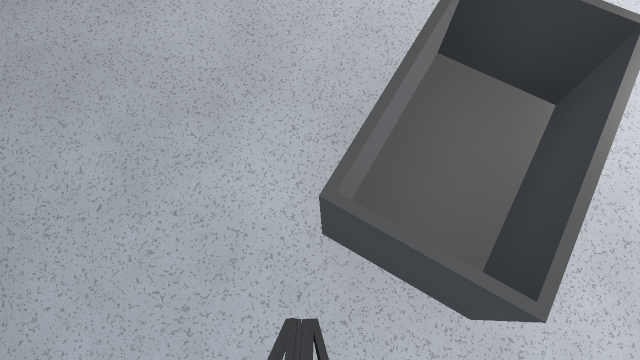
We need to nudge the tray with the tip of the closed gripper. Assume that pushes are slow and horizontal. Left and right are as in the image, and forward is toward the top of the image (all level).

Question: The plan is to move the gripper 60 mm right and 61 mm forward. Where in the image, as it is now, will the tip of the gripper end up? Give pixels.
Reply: (445, 169)

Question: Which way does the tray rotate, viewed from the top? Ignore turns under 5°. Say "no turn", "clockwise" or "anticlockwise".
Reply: no turn
